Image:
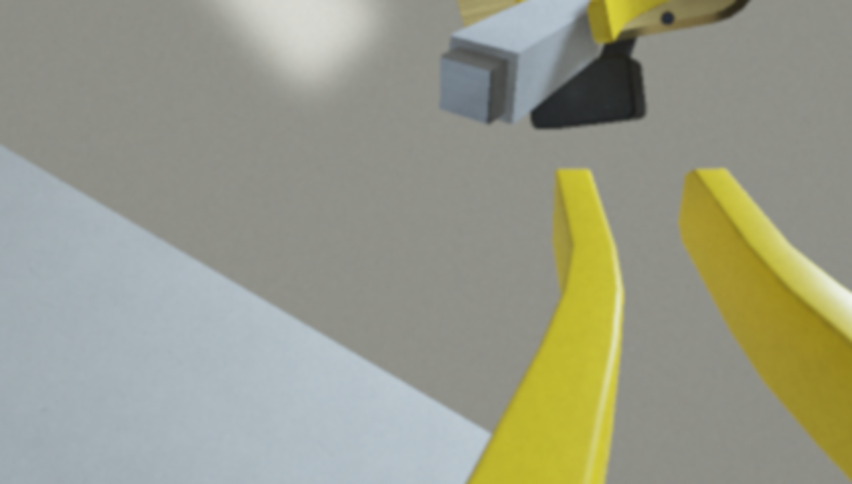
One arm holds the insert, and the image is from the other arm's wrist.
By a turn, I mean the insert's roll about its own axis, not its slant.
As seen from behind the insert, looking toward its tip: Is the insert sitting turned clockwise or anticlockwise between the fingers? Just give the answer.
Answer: Anticlockwise
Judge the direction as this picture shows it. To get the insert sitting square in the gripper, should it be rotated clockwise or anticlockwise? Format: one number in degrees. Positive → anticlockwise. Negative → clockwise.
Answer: 21
